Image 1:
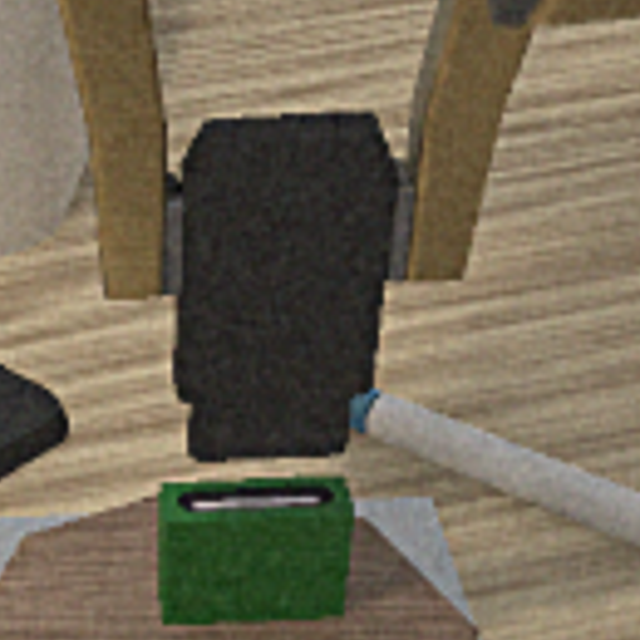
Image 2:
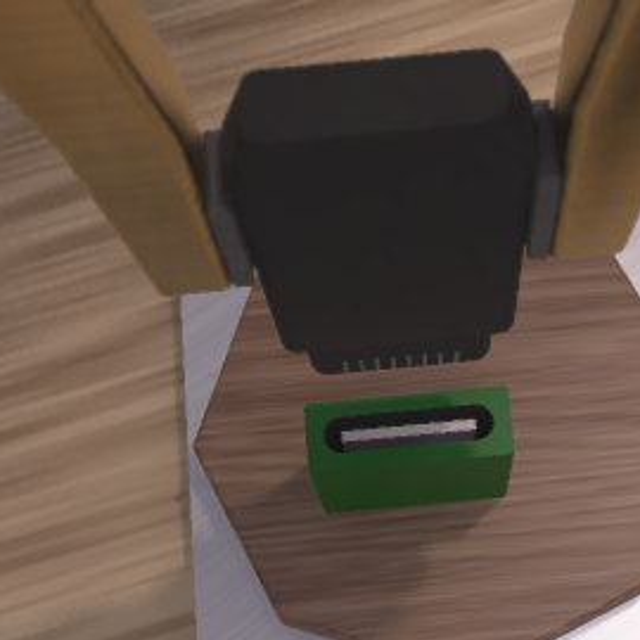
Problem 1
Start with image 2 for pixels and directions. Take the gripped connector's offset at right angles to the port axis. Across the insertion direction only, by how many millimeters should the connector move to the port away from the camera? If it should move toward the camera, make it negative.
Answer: -5.9 mm

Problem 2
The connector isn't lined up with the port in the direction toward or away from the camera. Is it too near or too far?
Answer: Too far
